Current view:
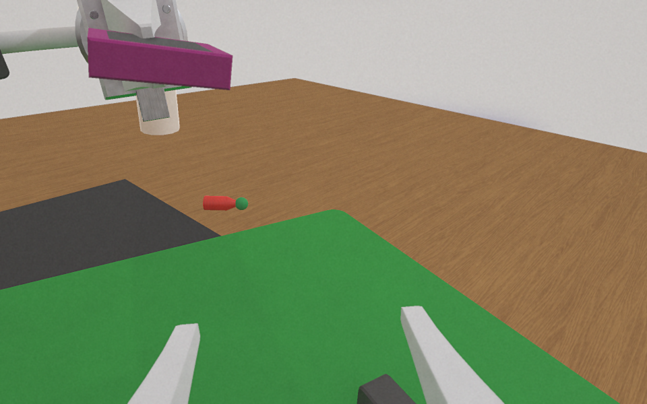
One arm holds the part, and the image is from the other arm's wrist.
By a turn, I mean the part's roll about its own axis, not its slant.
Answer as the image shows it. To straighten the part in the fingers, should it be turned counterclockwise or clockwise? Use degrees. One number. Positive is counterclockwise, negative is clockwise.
13.5
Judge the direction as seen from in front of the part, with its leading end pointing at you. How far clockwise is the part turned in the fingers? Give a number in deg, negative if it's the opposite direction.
13.5
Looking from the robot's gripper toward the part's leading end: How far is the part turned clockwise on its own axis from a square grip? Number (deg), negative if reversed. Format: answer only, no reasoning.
-13.5
